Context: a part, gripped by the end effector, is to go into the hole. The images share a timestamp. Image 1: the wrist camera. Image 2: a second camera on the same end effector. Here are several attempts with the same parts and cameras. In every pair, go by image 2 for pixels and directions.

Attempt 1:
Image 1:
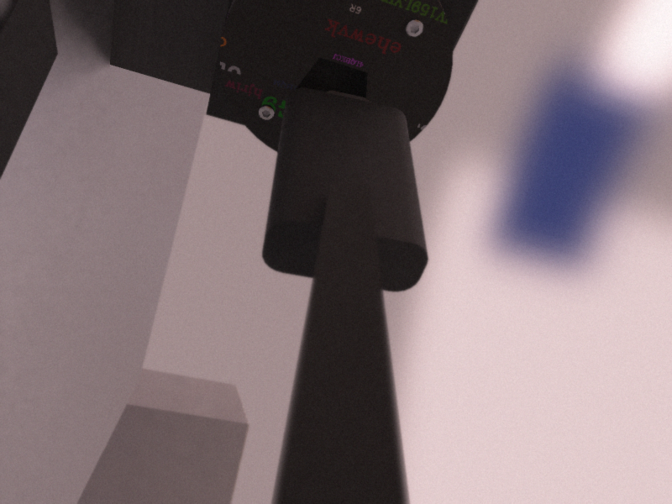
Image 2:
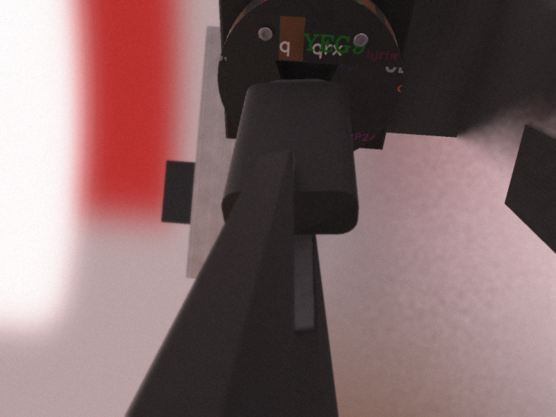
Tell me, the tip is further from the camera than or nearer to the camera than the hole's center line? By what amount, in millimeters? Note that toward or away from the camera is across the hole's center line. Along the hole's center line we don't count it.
Nearer, 1 mm

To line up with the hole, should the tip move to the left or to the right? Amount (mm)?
Right, 2 mm

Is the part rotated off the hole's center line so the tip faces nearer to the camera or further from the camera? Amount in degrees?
0.0°
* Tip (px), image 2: (297, 88)
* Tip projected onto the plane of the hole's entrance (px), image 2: (298, 75)
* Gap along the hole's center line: 9 mm

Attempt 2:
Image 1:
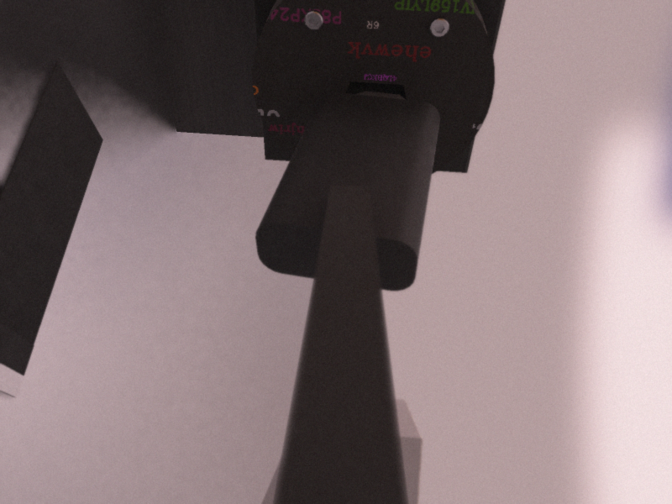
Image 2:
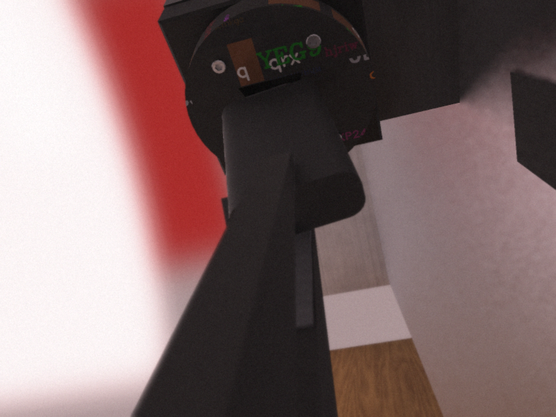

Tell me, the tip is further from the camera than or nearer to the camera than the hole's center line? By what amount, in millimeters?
Further, 1 mm

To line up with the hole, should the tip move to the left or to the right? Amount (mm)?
Right, 2 mm

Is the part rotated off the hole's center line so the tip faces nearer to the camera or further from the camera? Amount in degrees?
Further, 3.4°
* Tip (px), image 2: (268, 99)
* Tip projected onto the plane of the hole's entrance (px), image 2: (268, 97)
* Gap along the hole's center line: 1 mm

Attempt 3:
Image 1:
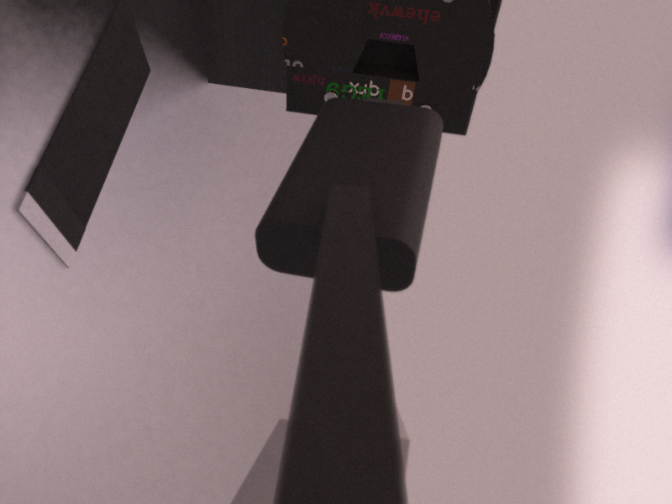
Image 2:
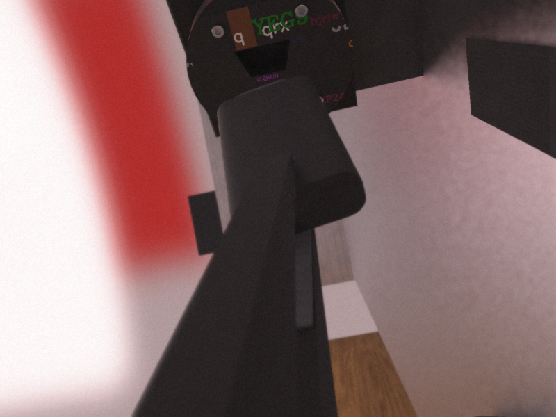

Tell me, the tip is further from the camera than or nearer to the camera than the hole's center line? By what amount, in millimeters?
Nearer, 1 mm

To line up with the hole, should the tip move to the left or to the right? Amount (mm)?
Right, 2 mm

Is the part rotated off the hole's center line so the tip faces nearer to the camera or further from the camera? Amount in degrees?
Further, 1.2°
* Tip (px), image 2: (263, 95)
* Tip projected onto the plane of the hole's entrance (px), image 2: (260, 57)
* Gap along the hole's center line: 28 mm

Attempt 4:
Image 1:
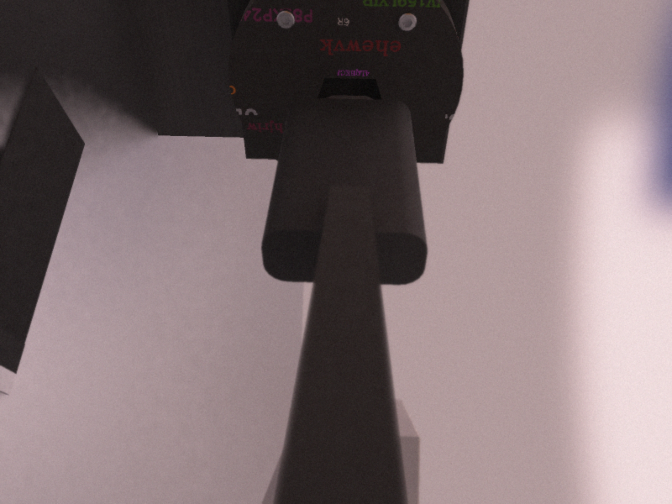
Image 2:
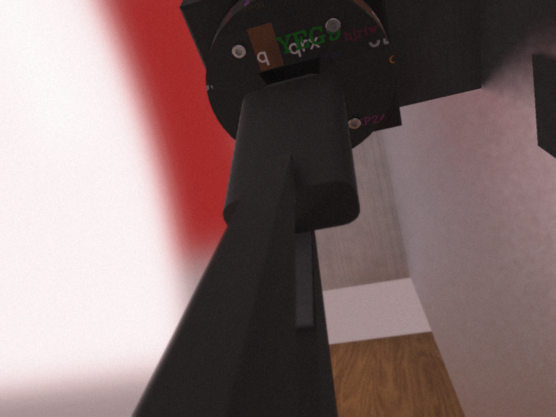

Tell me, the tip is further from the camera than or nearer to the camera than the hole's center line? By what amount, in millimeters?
0 mm

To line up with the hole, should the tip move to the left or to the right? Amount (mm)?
0 mm

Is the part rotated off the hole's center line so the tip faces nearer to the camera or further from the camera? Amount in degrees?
0.0°
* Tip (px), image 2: (293, 88)
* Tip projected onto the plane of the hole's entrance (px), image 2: (293, 80)
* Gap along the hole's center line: 5 mm

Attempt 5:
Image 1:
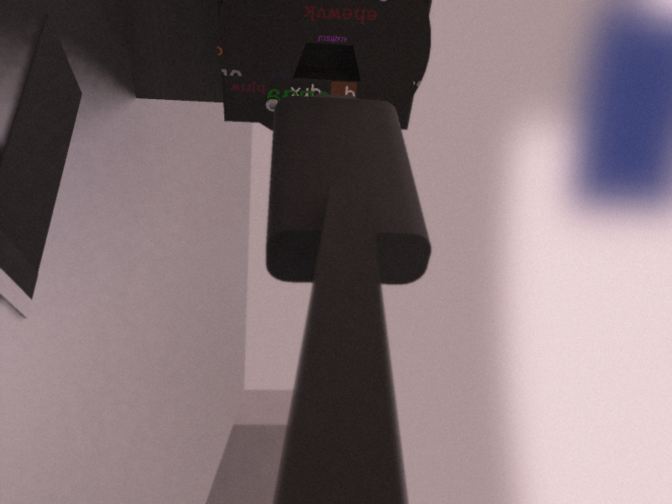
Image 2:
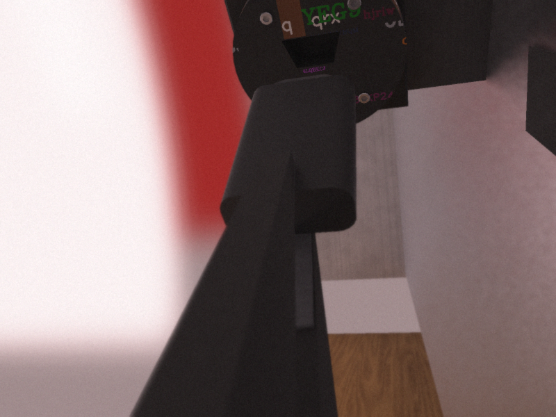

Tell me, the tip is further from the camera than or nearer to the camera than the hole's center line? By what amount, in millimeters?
0 mm

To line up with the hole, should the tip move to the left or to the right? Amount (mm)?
Right, 1 mm

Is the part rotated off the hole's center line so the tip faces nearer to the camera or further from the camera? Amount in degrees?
0.0°
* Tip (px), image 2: (306, 86)
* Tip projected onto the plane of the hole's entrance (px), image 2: (311, 50)
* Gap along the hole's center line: 25 mm
